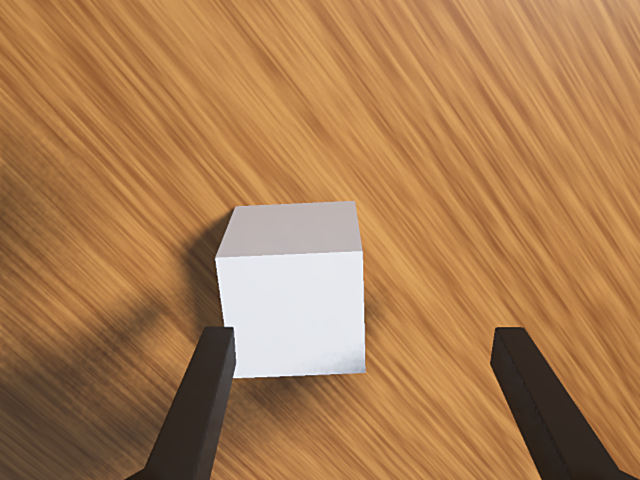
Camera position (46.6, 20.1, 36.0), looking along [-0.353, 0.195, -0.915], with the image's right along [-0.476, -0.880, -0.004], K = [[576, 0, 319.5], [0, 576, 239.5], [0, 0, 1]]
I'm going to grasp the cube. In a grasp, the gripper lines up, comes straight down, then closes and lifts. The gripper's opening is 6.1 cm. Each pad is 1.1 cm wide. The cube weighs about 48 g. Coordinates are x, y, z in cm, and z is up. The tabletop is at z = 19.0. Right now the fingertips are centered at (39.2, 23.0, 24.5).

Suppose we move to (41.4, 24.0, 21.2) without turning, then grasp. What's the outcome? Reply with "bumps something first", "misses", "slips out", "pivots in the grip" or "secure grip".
secure grip
